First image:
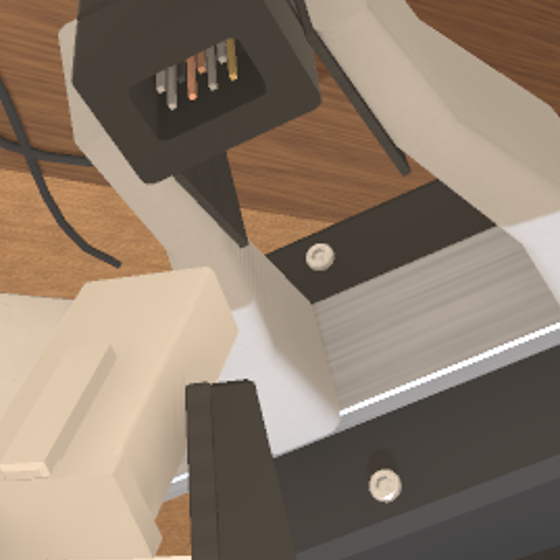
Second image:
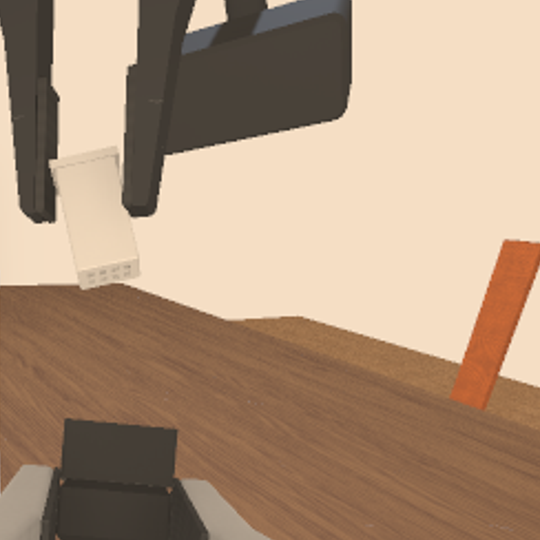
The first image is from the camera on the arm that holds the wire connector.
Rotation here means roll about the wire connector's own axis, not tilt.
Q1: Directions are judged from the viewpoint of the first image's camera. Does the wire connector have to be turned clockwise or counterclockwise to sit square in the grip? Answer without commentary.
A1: Clockwise
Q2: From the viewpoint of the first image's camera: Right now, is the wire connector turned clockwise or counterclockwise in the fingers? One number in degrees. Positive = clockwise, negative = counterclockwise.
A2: -12
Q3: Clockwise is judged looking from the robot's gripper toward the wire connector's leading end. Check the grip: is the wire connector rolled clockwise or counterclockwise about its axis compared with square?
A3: Counterclockwise
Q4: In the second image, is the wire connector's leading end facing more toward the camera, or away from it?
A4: Toward
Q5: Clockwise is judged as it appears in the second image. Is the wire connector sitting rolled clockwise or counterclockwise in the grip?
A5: Clockwise
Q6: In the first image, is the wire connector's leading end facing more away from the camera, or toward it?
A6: Away
